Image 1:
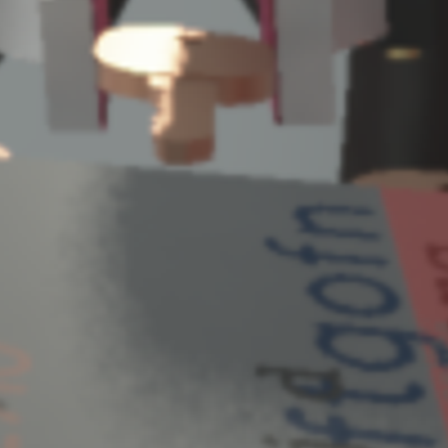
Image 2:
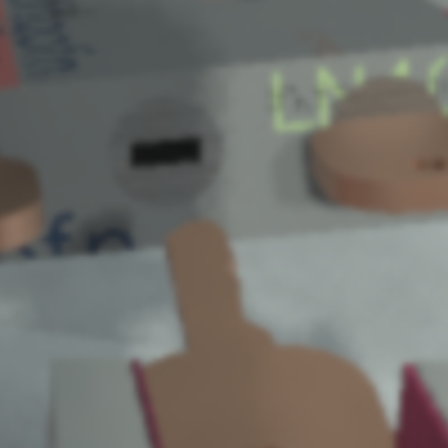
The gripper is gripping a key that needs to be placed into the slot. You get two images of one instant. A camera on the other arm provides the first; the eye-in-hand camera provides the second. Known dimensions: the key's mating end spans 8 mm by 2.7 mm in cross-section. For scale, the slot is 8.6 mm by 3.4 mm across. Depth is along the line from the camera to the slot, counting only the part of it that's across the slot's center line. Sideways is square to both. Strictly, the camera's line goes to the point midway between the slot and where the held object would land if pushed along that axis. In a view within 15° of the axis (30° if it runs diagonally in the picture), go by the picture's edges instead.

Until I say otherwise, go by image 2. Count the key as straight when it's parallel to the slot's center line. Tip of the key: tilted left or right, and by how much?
Right by 5°

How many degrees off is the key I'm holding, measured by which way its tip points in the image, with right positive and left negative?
5°

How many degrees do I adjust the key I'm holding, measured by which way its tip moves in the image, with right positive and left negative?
-5°

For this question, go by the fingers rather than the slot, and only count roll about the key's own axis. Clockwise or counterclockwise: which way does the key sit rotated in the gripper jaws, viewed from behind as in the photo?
Counterclockwise

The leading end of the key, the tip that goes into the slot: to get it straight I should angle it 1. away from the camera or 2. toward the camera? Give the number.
1
